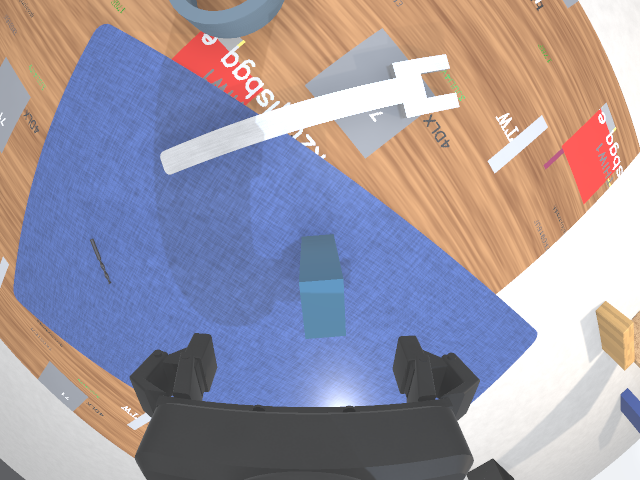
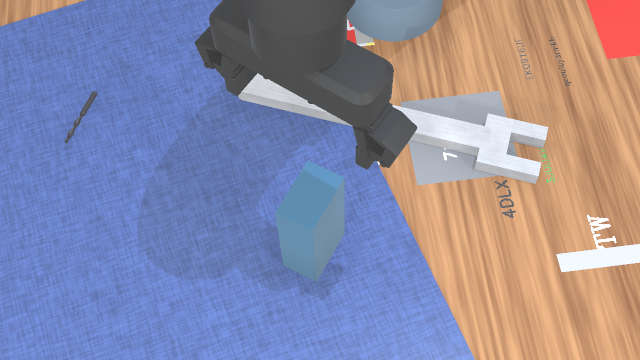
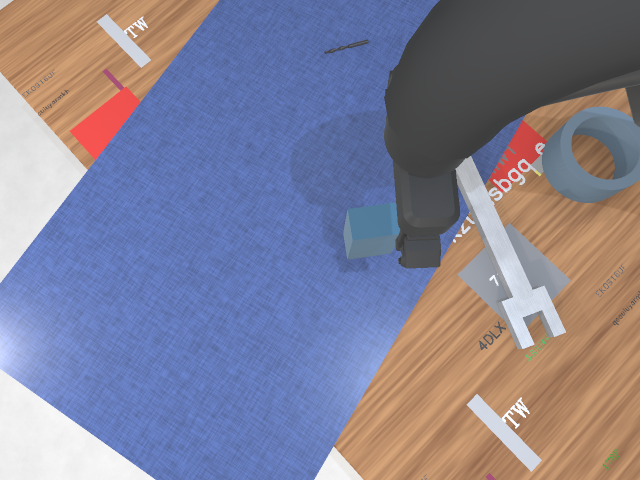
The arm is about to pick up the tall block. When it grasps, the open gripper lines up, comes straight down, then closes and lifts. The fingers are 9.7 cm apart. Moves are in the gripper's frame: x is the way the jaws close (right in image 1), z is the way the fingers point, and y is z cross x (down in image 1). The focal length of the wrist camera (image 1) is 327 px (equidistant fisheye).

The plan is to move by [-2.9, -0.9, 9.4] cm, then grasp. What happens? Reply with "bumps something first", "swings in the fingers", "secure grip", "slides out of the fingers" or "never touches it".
bumps something first

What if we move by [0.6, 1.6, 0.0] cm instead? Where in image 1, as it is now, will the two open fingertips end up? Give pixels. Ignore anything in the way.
[228, 373] and [400, 373]

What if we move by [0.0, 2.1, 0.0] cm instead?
[220, 379] and [389, 380]

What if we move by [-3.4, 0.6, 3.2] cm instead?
[178, 324] and [329, 330]

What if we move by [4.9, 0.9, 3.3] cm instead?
[305, 333] and [450, 329]

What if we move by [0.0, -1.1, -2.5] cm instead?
[198, 367] and [410, 369]

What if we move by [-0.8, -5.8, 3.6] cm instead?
[206, 227] and [379, 230]

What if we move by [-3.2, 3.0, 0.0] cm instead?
[173, 384] and [333, 394]

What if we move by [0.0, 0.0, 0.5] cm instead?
[215, 346] and [392, 348]
